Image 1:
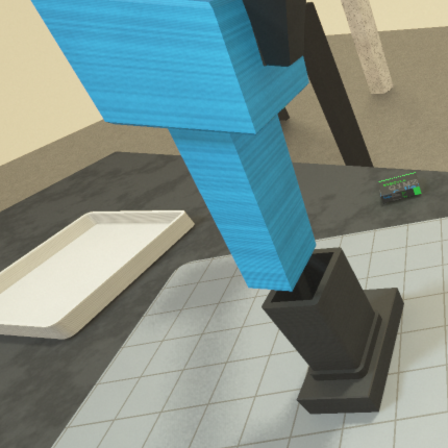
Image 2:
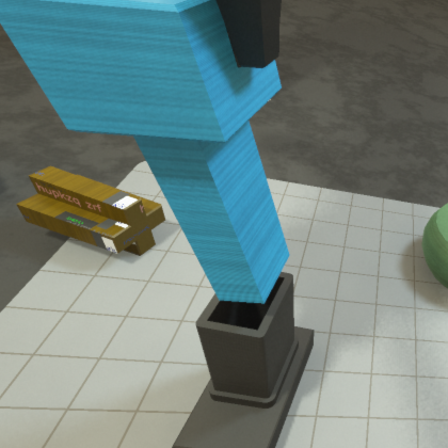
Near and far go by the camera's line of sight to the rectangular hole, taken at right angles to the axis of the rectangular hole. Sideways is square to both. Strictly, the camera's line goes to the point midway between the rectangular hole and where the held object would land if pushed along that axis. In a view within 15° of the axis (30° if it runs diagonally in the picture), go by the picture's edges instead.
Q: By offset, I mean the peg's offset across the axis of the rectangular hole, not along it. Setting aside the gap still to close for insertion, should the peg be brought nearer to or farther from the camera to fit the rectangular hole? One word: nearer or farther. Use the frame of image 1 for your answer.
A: farther

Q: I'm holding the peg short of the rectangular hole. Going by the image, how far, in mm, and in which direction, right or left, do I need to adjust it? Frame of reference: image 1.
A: 4.0 mm, right

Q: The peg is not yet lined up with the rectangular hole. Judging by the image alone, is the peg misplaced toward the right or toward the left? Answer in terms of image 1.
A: Toward the left

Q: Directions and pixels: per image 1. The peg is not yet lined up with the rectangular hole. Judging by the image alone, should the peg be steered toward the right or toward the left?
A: Toward the right

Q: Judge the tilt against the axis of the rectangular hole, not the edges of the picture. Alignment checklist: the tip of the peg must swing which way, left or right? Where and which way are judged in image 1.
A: right

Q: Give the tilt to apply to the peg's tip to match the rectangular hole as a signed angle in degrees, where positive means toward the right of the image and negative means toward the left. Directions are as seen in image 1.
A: +9°

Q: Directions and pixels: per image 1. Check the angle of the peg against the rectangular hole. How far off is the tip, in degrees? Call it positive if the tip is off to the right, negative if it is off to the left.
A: -9°
